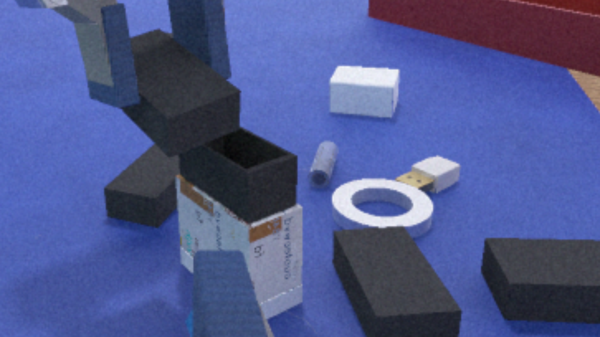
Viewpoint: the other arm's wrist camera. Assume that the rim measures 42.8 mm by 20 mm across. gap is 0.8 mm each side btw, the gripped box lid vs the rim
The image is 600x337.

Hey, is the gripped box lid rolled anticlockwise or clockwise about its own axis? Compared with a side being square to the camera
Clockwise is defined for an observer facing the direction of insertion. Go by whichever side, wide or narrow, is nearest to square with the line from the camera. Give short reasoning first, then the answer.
Across its leading end, its midline runs from (130, 119) to (196, 94)
Square to the camera, that would run from (125, 108) to (203, 105)
So it's rolled about 30° anticlockwise
=> Anticlockwise
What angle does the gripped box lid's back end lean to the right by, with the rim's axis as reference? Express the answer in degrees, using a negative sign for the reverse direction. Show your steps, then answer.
Leading end at (164, 106)
10 mm back along its center line: (163, 82)
If it were straight, that would be at (162, 79)
The difference has a component of 1.3 px to the right
At about 2.98 px/mm, that's 1.3 / 2.98 = 0.4 mm
Its back end leans asin(0.4 / 10) = 2° that way, so its leading end points to the left
=> 2
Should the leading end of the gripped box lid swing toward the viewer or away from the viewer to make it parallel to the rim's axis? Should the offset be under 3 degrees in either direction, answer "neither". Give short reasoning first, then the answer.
If it were straight, the gripped box lid would be seen about 68° from end-on
It's seen about 55° from end-on
Its back end leans 68 - 55 = 13° toward the viewer, so its leading end points away from the viewer
=> Toward
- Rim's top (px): (233, 142)
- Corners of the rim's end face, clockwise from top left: (177, 130), (221, 116), (297, 155), (248, 173)
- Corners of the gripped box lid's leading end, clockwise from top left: (97, 85), (160, 64), (239, 129), (169, 159)
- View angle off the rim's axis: 65 degrees
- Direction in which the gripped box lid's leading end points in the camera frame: [0.04, 0.82, 0.57]
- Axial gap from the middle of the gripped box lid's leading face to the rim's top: 14.9 mm
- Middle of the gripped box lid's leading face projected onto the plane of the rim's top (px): (167, 146)
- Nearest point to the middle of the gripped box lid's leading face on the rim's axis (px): (232, 102)
